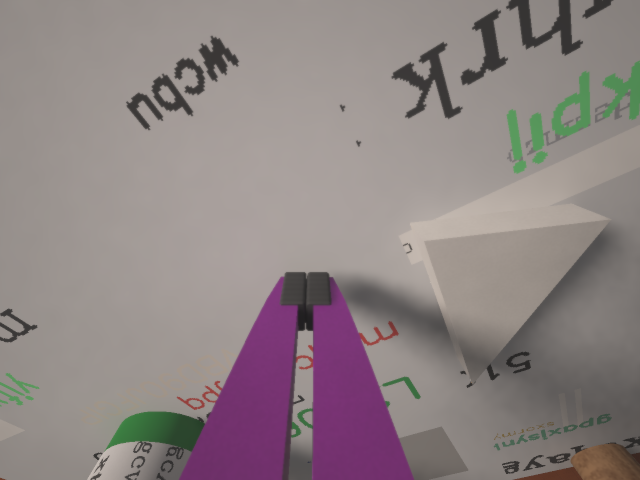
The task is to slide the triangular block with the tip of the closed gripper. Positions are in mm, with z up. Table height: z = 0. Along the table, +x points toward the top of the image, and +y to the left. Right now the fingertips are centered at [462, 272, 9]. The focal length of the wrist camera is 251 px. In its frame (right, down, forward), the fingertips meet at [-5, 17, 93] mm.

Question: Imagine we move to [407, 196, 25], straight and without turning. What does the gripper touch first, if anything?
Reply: Nothing

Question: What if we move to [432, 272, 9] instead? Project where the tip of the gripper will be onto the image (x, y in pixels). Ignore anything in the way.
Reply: [308, 341]
